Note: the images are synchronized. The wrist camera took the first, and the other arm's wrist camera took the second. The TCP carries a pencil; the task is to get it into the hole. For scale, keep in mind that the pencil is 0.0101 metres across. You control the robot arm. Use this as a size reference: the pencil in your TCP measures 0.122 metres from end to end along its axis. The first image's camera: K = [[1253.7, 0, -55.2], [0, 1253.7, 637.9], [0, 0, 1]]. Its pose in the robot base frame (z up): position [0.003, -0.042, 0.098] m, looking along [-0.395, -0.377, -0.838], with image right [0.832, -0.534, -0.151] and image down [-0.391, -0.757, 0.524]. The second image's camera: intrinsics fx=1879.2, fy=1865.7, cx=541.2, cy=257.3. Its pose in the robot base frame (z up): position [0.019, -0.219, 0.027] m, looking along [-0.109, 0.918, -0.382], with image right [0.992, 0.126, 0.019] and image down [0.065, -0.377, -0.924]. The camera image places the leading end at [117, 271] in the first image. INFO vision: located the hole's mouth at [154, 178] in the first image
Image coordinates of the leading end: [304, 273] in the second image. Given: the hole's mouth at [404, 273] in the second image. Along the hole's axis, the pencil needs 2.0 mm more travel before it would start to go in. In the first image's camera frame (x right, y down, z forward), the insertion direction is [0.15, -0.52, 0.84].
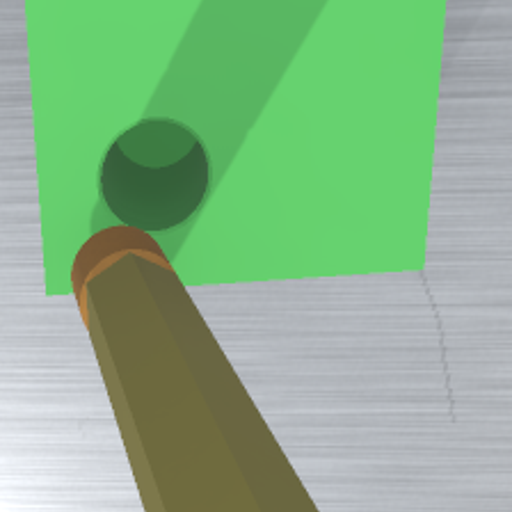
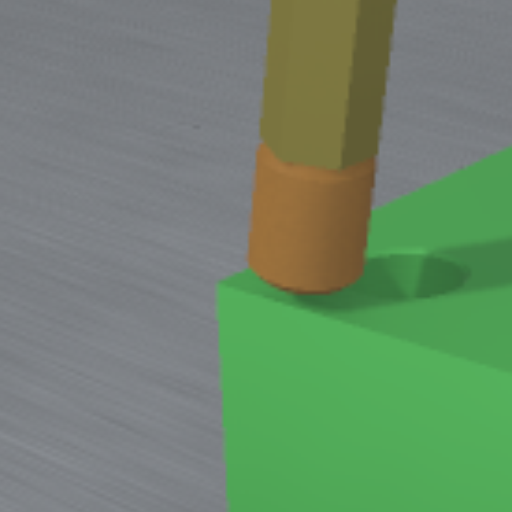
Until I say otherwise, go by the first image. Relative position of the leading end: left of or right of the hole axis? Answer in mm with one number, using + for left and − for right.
3.0
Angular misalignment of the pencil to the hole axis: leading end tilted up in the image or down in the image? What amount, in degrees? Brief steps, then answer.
Leading end at [117, 271]
50 mm back along its center line: [196, 448]
If it were straight, that would be at [92, 463]
The difference has a component of 17.8 px up in the image
At about 12.79 px/mm, that's 17.8 / 12.79 = 1.4 mm
Its back end leans asin(1.4 / 50) = 2° that way, so its leading end points down in the image
So: down, 2°
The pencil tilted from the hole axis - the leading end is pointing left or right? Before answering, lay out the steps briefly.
Leading end at [117, 271]
50 mm back along its center line: [196, 448]
If it were straight, that would be at [92, 463]
The difference has a component of 101.8 px right
At about 13.92 px/mm, that's 101.8 / 13.92 = 7.3 mm
Its back end leans asin(7.3 / 50) = 8° that way, so its leading end points left
So: left
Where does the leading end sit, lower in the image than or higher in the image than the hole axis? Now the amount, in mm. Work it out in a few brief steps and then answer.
Leading end at [117, 271], hole at [154, 178]
Gap along the axis ≈ 2.0 mm
Pushed straight in, it lands at [118, 266]
Its miss has a component of 90.0 px down in the image
Scale that way ≈ 9.7 px/mm
Offset = 90.0 / 9.7 = 9.3 mm
So: lower, 9.3 mm
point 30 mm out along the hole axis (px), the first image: [150, 255]
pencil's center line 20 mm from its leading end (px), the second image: [327, 59]
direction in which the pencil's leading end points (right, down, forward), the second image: [-0.15, 0.88, 0.44]
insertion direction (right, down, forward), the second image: [-0.02, 0.92, 0.38]
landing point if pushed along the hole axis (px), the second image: [305, 294]
